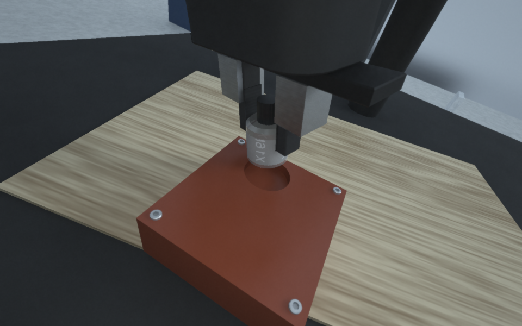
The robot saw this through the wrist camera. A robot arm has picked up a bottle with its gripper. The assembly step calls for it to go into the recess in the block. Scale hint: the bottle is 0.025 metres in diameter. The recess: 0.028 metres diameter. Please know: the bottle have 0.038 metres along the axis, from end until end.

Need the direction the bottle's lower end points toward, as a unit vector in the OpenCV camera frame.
[0.00, 0.78, 0.63]
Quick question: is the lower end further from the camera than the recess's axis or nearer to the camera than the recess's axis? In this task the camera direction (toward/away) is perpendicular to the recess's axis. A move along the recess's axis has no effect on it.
Further
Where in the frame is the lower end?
(267, 157)
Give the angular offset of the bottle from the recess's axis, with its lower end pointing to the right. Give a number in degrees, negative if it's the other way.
13
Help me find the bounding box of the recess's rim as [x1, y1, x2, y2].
[244, 157, 290, 191]
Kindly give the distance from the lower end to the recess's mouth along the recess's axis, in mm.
2.4 mm
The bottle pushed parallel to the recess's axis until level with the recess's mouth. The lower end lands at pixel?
(266, 160)
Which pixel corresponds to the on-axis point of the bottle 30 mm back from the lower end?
(268, 113)
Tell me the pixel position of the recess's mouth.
(267, 173)
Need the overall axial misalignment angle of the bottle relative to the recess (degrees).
13 deg
